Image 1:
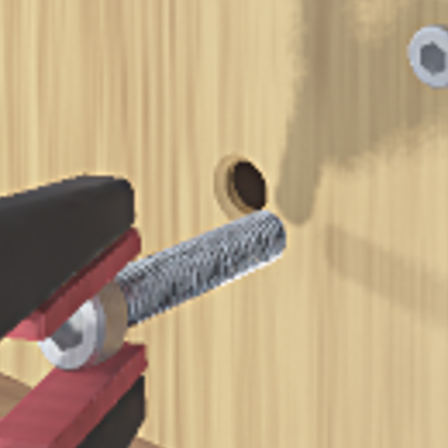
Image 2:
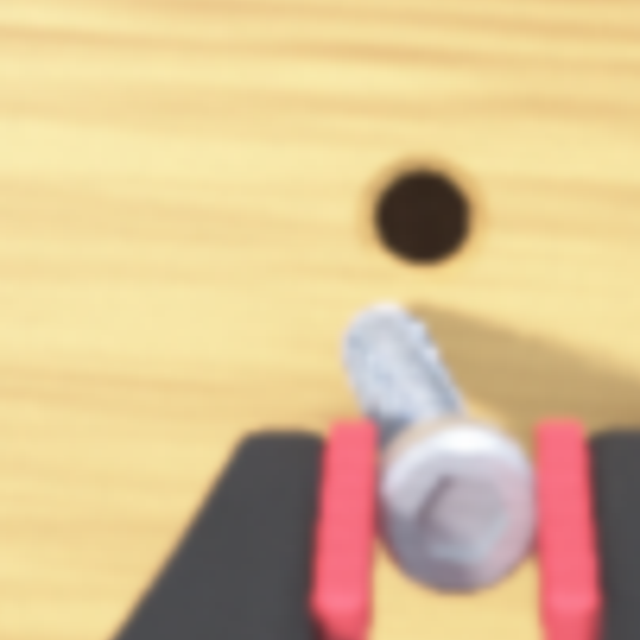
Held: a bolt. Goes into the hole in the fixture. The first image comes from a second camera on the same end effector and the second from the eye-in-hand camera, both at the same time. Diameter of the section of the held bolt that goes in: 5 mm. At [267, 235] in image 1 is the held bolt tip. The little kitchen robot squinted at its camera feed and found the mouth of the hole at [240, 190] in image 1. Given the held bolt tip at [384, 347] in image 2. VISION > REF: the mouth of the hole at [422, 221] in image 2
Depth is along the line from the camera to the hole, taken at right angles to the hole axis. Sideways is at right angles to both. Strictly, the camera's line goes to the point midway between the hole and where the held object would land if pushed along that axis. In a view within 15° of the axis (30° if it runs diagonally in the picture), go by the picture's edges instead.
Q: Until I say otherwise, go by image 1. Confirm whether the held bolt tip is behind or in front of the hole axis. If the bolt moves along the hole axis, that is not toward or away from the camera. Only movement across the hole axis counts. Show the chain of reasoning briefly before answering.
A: Tip at [267, 235], hole at [240, 190]
Gap along the axis ≈ 4.1 mm
Pushed straight in, it lands at [291, 220]
Its miss has a component of 32.9 px toward the viewer
Scale that way ≈ 7.11 px/mm
Offset = 32.9 / 7.11 = 4.6 mm
Answer: In front
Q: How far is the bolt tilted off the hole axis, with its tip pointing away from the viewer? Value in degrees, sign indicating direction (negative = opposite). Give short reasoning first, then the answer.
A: Tip at [267, 235]
30 mm back along its center line: [75, 319]
If it were straight, that would be at [50, 363]
The difference has a component of 36.0 px toward the viewer
At about 7.97 px/mm, that's 36.0 / 7.97 = 4.5 mm
Its rear end leans asin(4.5 / 30) = 9° that way, so its tip points away from the viewer
Answer: 9
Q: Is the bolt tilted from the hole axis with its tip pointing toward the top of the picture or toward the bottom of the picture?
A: Down
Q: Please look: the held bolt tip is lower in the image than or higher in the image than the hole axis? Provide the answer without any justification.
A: Lower
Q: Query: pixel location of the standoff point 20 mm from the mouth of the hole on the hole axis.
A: [109, 259]
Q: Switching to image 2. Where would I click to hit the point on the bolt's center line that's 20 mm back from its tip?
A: [430, 447]
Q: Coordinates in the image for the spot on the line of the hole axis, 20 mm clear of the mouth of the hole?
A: [418, 265]
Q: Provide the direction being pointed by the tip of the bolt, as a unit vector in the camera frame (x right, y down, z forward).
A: [-0.14, -0.19, 0.97]
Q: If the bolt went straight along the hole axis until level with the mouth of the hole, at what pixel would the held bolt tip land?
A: [385, 336]
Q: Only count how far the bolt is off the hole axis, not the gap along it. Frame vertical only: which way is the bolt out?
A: Toward the bottom
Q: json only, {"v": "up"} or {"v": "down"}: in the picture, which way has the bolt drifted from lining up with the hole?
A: {"v": "down"}
